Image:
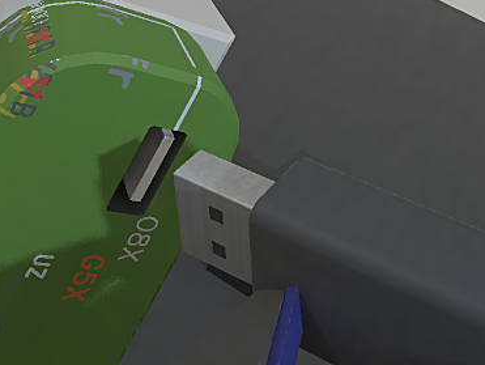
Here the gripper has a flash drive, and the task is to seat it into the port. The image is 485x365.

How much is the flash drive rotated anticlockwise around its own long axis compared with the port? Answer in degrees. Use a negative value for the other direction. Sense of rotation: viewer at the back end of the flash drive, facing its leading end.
34
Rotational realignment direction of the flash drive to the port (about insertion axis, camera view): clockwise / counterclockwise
clockwise
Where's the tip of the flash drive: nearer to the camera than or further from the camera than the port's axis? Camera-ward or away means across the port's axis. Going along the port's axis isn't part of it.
nearer
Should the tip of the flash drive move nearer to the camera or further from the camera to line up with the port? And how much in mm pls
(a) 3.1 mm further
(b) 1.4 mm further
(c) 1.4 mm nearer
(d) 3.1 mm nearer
a
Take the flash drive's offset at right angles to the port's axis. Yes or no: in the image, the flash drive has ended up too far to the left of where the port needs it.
No
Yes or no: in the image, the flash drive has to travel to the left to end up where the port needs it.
Yes
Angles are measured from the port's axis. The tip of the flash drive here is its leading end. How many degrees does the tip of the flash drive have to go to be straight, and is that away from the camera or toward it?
11°, away from the camera
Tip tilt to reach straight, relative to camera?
11° away from the camera.
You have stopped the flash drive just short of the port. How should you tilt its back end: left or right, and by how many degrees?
Left, 33°
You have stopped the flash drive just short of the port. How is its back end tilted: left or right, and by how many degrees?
Right, 33°
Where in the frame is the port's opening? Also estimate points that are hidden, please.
[146, 171]
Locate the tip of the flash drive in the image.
[190, 200]
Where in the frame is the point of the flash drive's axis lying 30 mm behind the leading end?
[426, 309]
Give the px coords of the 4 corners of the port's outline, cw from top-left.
[150, 124], [188, 133], [143, 216], [104, 210]
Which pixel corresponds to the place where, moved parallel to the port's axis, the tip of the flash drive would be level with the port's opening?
[165, 141]
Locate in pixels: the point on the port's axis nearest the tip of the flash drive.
[170, 232]
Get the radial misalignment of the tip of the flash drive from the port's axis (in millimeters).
4.5 mm
